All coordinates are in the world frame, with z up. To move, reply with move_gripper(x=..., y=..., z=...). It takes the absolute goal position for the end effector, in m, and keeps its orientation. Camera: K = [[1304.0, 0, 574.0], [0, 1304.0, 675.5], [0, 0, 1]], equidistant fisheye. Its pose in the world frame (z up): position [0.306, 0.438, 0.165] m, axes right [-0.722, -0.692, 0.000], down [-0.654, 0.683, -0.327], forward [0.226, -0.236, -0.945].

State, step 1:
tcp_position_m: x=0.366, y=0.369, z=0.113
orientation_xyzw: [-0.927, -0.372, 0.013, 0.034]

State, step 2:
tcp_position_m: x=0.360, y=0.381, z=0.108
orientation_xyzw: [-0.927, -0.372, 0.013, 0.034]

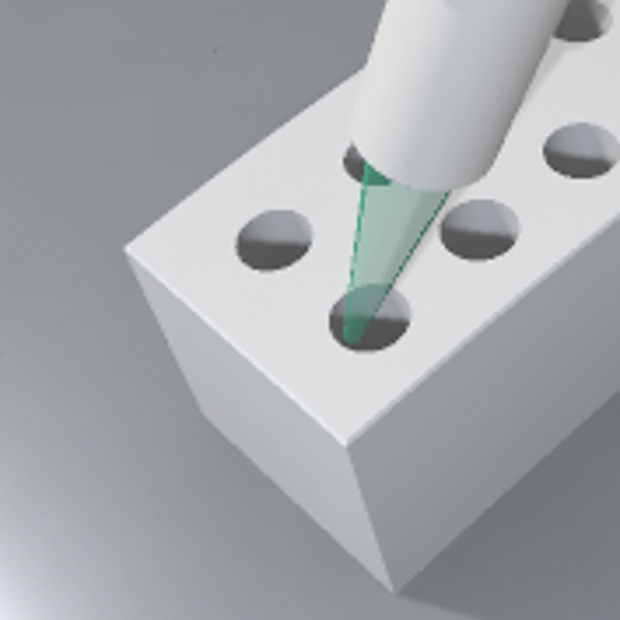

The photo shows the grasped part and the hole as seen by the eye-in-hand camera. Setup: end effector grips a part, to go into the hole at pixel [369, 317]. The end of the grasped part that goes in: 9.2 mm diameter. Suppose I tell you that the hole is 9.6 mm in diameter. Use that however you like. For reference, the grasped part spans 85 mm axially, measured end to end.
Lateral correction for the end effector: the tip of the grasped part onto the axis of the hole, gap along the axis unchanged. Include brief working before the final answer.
Now at x=0.360, y=0.381, z=0.108
Move by x=0.006, y=-0.006, z=0.000
x: 0.360 + 0.006 = 0.366
y: 0.381 - 0.006 = 0.375
z: 0.108 + 0.000 = 0.108
So: move_gripper(x=0.366, y=0.375, z=0.108)

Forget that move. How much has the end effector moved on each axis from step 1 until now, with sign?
x=-0.006, y=0.012, z=-0.005

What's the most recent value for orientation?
[-0.927, -0.372, 0.013, 0.034]
